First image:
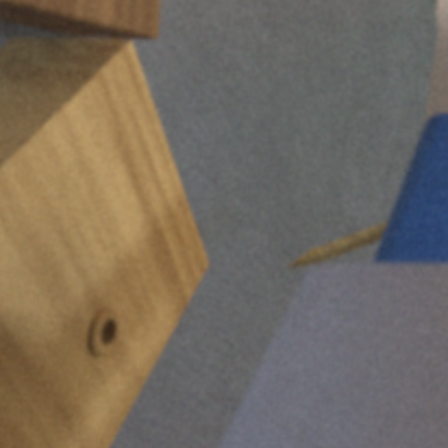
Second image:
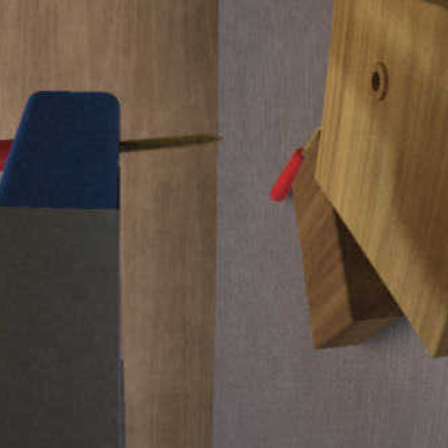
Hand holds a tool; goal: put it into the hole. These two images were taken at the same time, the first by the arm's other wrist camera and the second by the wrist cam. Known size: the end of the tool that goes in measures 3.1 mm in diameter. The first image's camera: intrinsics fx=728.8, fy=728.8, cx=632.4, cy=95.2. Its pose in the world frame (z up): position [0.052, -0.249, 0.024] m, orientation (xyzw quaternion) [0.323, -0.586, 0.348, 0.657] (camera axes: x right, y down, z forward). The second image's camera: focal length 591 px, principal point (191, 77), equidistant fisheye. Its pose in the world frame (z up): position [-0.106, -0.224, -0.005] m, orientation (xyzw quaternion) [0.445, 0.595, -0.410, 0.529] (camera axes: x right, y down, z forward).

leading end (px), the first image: (289, 266)
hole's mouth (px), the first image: (108, 332)
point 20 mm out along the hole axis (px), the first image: (217, 330)
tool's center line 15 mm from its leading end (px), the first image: (367, 237)
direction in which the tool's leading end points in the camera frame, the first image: [-0.92, 0.33, -0.23]
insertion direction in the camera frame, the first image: [-0.99, -0.02, -0.10]
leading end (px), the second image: (222, 138)
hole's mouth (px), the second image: (375, 81)
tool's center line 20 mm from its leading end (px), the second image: (142, 145)
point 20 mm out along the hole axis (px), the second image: (295, 80)
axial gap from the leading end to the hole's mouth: 35.5 mm
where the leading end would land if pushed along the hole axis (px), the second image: (363, 137)
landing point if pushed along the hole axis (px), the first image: (89, 267)

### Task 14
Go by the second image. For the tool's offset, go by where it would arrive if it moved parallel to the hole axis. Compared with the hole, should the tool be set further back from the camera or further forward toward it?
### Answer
Further forward

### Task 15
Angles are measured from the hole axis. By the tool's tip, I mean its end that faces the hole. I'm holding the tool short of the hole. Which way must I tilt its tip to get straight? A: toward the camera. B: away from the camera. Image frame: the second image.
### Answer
B

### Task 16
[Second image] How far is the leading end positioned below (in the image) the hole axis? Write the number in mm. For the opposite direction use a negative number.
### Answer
+13.5

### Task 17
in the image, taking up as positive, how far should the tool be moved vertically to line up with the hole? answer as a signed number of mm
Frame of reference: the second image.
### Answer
+13.5 mm

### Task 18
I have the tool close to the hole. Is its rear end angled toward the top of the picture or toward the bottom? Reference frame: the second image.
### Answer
Bottom

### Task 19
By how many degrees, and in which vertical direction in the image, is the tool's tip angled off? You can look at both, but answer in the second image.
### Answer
6° up

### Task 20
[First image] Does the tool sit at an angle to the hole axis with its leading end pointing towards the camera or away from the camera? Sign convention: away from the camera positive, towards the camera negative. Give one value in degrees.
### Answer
-2

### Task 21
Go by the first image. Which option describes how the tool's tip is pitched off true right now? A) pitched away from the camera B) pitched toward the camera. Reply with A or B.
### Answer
B
